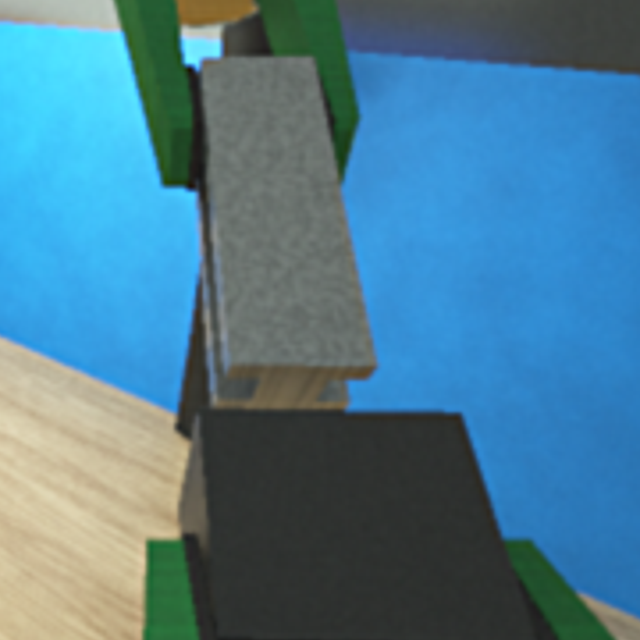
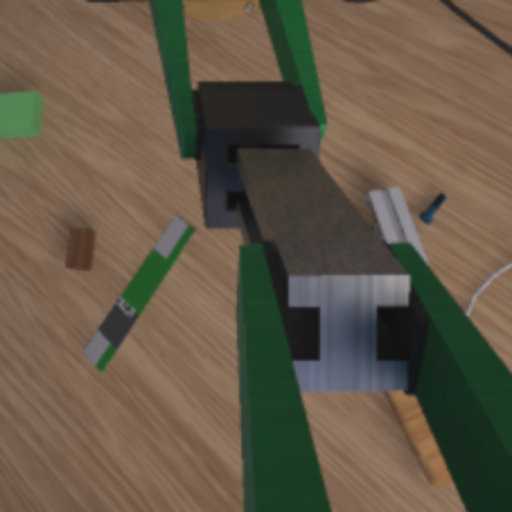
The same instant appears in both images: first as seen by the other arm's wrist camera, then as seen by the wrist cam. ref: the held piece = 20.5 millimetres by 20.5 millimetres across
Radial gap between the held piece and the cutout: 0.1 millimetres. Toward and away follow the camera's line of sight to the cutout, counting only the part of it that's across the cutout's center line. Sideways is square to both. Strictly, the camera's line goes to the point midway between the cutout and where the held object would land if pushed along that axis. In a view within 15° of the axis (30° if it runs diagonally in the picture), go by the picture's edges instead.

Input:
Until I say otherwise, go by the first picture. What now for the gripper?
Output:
Swing the held piece's tail end 2° left and 8° to the far side, pivoting on its tip. Shift the held piece 3.9 mm to the far side. Then slide it straight in.
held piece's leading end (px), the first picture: (289, 390)
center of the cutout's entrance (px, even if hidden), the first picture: (304, 462)
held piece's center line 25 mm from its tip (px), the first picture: (268, 241)
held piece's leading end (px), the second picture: (273, 184)
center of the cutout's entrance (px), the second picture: (262, 178)
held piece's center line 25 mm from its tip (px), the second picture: (297, 232)
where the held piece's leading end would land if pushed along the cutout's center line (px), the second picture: (266, 167)
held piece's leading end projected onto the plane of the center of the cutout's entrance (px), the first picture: (300, 451)
